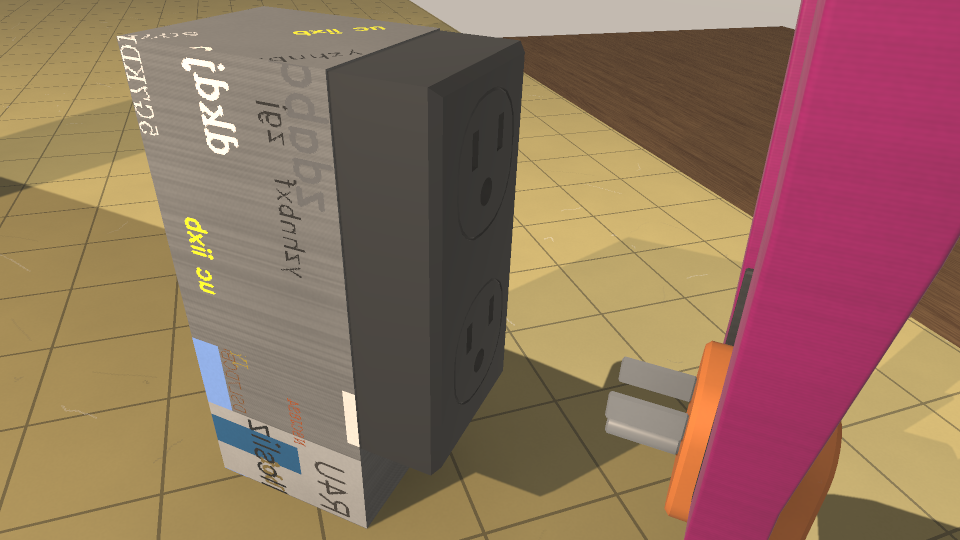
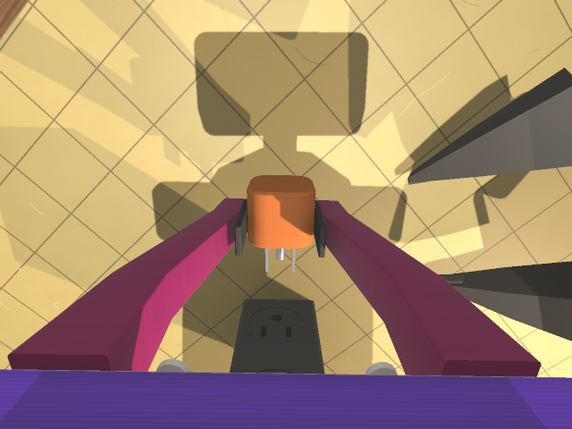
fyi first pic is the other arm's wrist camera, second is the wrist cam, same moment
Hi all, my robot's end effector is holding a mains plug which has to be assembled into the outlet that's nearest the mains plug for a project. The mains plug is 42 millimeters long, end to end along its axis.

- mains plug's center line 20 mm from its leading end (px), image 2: (280,227)

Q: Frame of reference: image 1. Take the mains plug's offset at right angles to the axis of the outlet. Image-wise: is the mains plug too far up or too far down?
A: Too far down

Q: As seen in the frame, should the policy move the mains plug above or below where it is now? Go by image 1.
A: Above
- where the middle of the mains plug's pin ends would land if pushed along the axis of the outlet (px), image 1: (476,361)
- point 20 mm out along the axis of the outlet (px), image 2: (276,291)
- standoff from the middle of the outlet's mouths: 33 mm

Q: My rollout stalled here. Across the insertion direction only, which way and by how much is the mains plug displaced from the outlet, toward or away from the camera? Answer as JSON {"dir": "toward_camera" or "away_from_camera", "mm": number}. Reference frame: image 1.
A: {"dir": "away_from_camera", "mm": 2}

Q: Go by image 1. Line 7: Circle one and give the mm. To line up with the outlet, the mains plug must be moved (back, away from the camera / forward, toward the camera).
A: Forward, toward the camera, 2 mm
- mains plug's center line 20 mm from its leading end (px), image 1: (702,430)
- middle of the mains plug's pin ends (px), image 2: (280,264)
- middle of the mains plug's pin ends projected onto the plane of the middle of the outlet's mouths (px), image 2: (278,318)
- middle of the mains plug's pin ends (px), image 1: (610,402)
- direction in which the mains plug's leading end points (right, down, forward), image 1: [-0.92, -0.23, 0.32]
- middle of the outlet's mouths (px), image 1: (479,341)
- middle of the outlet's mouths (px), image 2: (276,324)
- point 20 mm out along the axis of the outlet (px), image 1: (559,365)
